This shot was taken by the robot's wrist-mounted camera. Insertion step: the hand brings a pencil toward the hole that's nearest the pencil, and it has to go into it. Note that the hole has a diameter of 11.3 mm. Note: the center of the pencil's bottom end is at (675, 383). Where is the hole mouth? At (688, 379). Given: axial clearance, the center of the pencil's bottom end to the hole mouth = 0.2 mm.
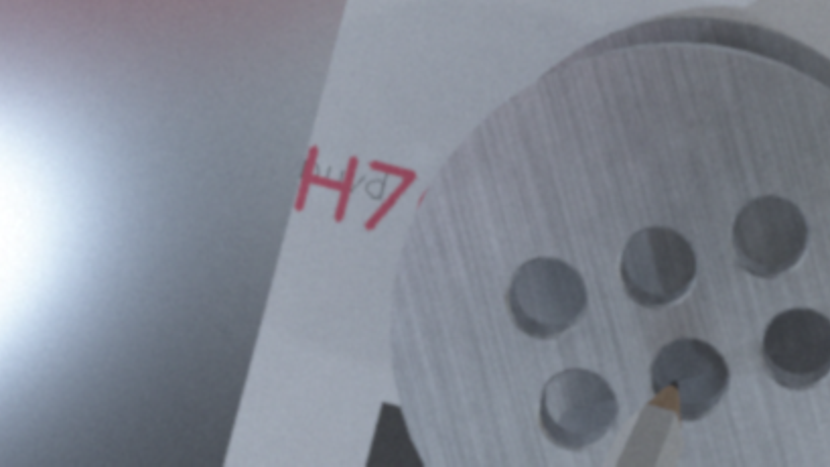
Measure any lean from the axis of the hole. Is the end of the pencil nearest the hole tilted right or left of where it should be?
right
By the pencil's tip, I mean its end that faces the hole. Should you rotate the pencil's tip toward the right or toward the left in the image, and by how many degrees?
Toward the left, 4°
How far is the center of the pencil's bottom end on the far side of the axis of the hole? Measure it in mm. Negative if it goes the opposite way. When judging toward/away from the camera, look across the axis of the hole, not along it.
0.9
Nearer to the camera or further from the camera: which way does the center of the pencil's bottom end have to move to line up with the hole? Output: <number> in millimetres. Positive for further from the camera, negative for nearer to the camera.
-0.9
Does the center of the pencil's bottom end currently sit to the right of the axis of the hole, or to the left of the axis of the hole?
left
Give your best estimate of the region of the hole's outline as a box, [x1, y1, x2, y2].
[650, 341, 726, 417]
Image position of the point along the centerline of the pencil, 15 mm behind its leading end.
(657, 425)
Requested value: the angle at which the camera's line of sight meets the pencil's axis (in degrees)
22
